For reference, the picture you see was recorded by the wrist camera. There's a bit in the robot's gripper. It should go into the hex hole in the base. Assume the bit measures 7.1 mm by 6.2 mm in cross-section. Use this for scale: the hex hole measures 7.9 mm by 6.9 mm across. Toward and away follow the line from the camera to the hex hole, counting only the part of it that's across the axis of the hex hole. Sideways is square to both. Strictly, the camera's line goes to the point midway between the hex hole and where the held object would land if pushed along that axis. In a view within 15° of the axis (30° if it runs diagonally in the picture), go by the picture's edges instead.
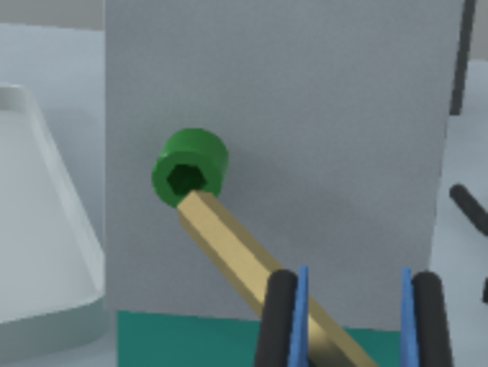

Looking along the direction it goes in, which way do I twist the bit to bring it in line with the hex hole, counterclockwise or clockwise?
Twist it 19.1° counterclockwise.
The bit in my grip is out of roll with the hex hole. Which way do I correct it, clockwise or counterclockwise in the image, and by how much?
Counterclockwise, by 19.1°.
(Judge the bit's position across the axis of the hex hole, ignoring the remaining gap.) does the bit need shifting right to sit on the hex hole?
no
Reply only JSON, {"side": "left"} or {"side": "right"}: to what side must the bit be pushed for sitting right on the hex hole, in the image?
{"side": "left"}
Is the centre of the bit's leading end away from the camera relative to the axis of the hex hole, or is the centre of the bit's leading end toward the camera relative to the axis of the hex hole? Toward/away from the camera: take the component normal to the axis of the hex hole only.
toward
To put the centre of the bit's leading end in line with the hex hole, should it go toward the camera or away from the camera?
away
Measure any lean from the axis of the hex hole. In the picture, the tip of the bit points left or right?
left
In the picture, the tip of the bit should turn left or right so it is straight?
right
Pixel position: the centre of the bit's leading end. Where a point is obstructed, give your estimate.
[194, 207]
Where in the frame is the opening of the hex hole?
[186, 180]
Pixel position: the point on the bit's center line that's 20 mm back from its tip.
[248, 266]
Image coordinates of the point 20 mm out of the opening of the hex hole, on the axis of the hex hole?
[165, 236]
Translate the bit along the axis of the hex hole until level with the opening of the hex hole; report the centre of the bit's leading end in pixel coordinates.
[213, 152]
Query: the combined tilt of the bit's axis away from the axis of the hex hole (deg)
33.1
